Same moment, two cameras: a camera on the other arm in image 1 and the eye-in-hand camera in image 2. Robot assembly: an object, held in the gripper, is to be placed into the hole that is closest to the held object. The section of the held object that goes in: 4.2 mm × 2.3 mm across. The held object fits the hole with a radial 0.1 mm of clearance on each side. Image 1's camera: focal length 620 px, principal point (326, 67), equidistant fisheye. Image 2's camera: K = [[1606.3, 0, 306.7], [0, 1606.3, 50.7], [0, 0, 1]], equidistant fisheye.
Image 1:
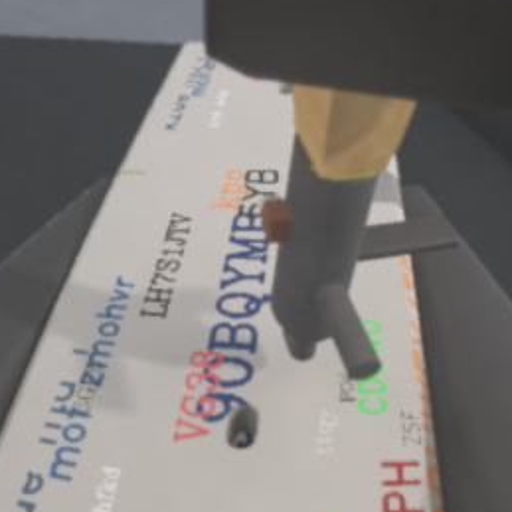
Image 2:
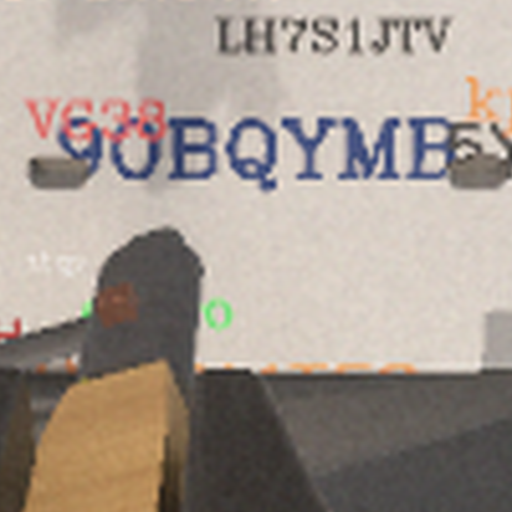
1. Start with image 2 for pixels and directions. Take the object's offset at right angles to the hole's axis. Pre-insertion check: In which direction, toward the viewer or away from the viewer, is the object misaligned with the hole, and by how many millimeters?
Away from the viewer, 1.8 mm
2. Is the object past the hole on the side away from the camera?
Yes
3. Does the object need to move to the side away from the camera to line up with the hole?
No
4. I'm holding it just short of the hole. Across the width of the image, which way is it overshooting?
To the right.
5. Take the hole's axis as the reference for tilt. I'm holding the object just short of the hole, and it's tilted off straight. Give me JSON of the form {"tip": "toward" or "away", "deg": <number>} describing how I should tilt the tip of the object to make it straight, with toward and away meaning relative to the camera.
{"tip": "away", "deg": 7.7}
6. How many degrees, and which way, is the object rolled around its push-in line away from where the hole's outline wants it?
19.0° counterclockwise.
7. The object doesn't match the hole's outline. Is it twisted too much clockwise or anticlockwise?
anticlockwise
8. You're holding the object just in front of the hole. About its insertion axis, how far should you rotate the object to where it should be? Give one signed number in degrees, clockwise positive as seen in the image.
+19.0°
